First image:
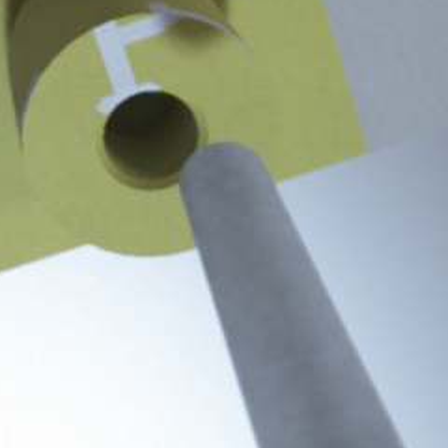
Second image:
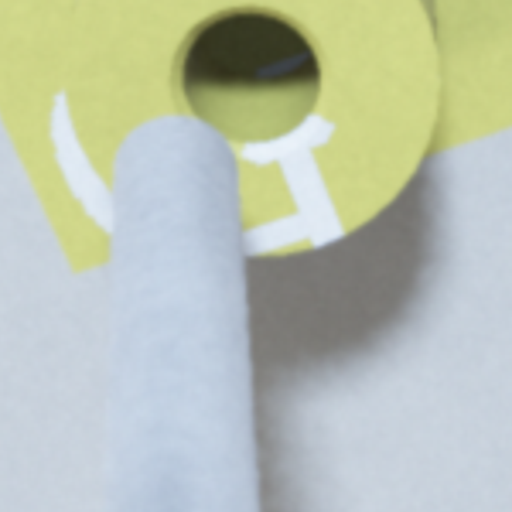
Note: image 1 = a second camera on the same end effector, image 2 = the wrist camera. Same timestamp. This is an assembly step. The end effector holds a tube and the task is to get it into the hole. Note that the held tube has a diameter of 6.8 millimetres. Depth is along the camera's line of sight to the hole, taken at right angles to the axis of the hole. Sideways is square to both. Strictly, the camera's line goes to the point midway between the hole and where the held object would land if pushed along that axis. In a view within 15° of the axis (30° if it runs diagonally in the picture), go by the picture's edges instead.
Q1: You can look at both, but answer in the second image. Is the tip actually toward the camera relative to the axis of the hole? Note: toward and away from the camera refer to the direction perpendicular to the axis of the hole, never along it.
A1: No
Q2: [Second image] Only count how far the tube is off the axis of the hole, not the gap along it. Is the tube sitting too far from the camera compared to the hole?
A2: Yes
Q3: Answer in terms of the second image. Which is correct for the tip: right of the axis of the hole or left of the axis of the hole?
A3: Left
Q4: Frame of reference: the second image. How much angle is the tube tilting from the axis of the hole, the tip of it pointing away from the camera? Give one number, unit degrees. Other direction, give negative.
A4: -1
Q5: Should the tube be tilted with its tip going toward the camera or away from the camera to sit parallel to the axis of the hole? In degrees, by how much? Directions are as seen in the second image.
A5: 1° away
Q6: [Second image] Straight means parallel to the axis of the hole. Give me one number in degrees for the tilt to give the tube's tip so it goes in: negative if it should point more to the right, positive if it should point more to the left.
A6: -4°
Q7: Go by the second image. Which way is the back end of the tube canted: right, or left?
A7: It's canted right.
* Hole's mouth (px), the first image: [152, 138]
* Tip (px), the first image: [224, 183]
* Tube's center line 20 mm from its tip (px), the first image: [270, 300]
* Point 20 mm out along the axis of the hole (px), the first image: [198, 241]
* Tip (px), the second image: [176, 173]
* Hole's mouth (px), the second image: [251, 84]
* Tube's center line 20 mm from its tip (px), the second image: [178, 357]
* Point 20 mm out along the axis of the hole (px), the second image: [235, 231]
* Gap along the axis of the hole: 11 mm
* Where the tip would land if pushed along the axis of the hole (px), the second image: [188, 94]
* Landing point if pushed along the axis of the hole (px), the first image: [195, 131]
